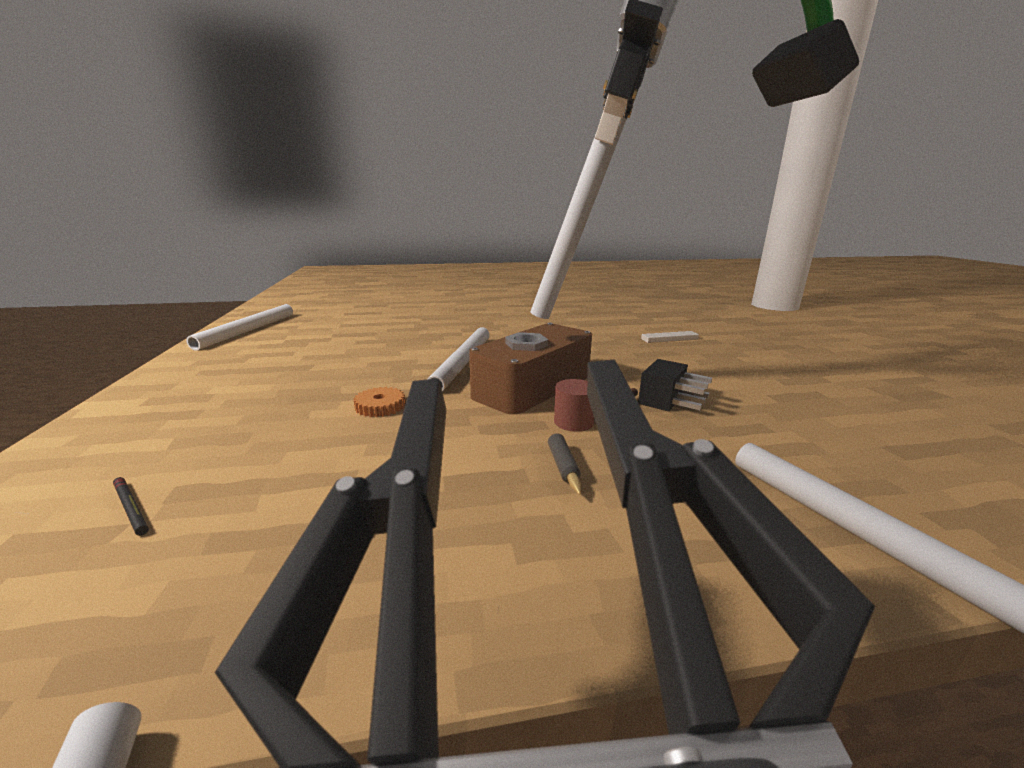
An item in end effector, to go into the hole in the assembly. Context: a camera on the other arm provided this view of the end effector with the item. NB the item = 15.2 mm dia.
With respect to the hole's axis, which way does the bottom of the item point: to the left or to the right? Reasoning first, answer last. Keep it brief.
Bottom at (539, 314)
50 mm back along its center line: (563, 251)
If it were straight, that would be at (542, 246)
The difference has a component of 21.7 px to the right
At about 1.39 px/mm, that's 21.7 / 1.39 = 15.6 mm
Its upper end leans asin(15.6 / 50) = 18° that way, so its bottom points to the left
So: Left
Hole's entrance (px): (526, 338)
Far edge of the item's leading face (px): (539, 311)
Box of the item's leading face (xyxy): [530, 310, 549, 319]
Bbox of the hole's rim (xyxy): [514, 334, 539, 341]
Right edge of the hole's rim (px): (539, 338)
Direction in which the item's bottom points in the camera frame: [-0.32, 0.85, 0.42]
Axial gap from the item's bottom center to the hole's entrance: 15.4 mm
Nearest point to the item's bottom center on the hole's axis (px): (527, 318)
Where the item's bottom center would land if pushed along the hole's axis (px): (539, 334)
